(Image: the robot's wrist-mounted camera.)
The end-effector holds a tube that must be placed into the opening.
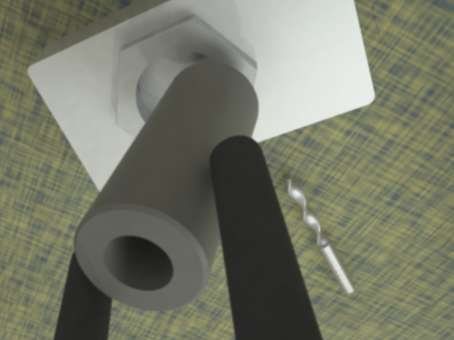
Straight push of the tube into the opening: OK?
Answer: No. Tilt the tube's tail end 11° right, pivoting on its leading end. Shift the tube 10 mm left and 3 mm farther from the camera. Then push it straight in.
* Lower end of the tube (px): (211, 107)
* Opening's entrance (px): (182, 98)
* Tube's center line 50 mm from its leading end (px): (174, 185)
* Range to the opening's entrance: 19.9 cm
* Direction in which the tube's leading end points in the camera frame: [0.29, -0.61, 0.74]
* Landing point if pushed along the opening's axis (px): (211, 93)
